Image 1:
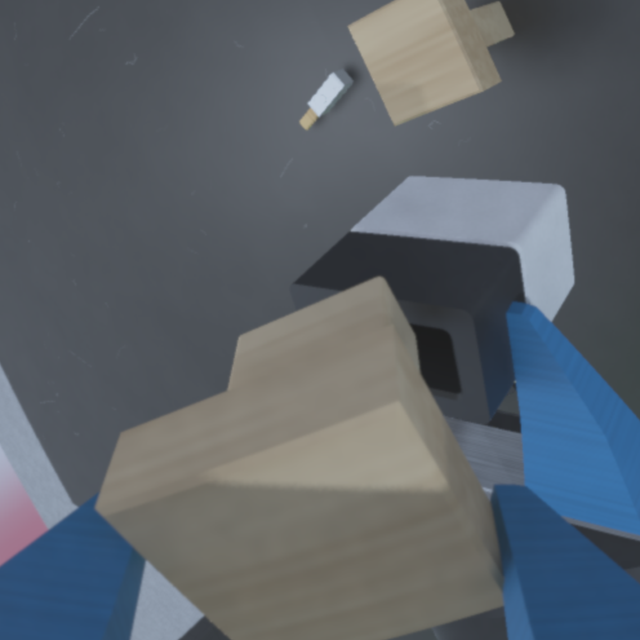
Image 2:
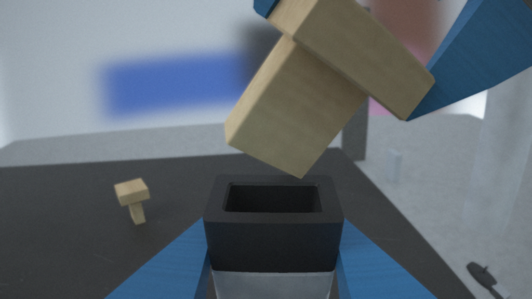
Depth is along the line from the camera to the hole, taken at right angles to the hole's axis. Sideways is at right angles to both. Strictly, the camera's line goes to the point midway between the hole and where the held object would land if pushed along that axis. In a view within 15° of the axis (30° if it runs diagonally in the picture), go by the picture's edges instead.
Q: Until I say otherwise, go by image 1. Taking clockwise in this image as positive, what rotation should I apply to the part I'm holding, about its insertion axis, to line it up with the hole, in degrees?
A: +13°

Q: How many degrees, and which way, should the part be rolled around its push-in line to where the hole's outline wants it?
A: 13° clockwise.

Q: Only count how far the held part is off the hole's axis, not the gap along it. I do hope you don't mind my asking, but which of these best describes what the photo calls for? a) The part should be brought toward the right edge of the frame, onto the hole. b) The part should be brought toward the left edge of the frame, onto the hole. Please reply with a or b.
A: a

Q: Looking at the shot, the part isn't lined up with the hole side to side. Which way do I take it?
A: Right

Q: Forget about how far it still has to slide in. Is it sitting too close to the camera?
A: Yes

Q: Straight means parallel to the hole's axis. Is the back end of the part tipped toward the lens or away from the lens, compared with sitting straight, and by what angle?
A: Toward the lens, 25°

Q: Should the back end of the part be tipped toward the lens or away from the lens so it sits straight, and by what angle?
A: Away from the lens, 25°

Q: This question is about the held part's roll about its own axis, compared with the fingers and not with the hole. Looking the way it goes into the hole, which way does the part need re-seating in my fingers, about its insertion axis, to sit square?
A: Clockwise

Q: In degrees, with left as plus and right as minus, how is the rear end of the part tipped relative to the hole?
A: -23°

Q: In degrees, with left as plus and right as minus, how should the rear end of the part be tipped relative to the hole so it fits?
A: +23°
